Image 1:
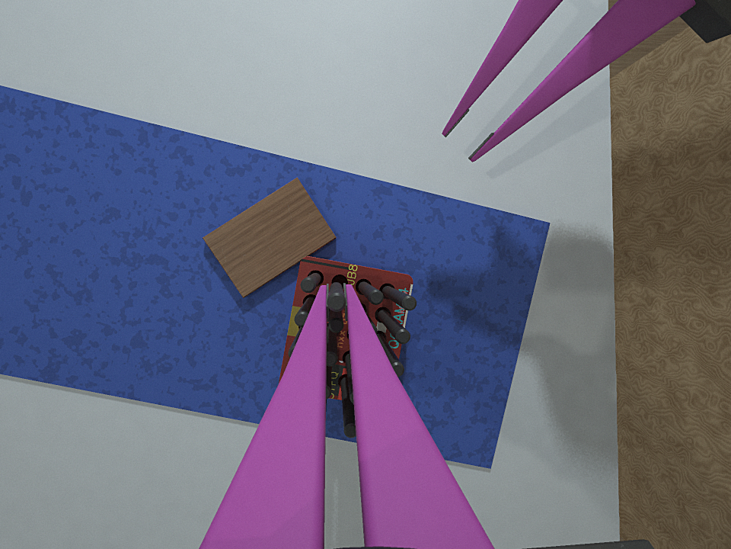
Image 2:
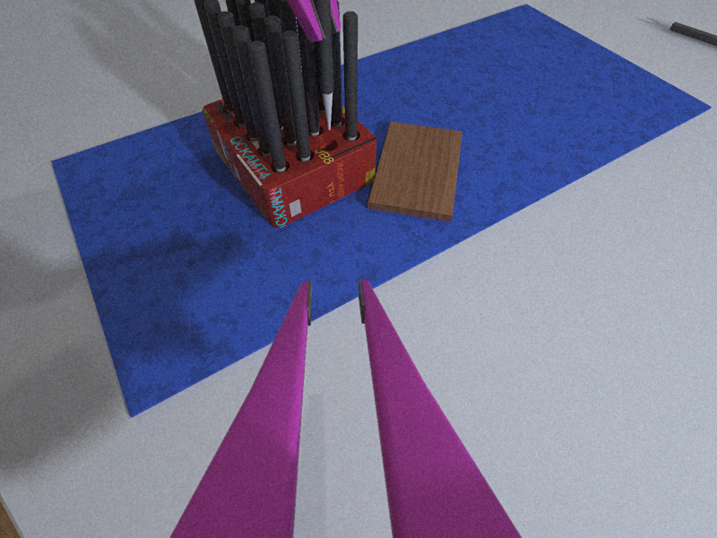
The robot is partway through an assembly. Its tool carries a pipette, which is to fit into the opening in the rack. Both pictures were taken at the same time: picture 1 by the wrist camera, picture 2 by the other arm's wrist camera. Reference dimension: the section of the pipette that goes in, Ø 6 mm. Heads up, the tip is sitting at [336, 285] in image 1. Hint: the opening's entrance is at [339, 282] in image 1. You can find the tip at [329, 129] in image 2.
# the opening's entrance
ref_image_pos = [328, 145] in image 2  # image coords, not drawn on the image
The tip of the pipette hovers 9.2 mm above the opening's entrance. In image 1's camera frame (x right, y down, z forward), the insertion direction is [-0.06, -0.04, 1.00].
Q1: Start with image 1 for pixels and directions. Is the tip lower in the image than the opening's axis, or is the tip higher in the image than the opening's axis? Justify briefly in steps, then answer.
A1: Tip at [336, 285], opening at [339, 282]
Gap along the axis ≈ 9.2 mm
Pushed straight in, it lands at [336, 284]
Its miss has a component of 2.0 px toward the bottom of the picture
Scale that way ≈ 1.46 px/mm
Offset = 2.0 / 1.46 = 1.4 mm
Final answer: lower
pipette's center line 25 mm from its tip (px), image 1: [336, 288]
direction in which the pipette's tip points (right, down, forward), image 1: [-0.06, -0.04, 1.00]
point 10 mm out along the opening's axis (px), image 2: [327, 131]
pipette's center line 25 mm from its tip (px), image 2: [327, 90]
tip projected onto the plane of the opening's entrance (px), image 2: [330, 142]
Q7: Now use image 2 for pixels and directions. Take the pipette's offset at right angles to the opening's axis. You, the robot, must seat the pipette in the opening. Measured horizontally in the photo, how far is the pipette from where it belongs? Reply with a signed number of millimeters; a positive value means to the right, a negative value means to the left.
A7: +1.0 mm
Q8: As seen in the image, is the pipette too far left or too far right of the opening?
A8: Too far right
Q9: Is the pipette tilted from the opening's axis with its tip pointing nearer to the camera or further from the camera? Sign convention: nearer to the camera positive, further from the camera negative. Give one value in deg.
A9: 0
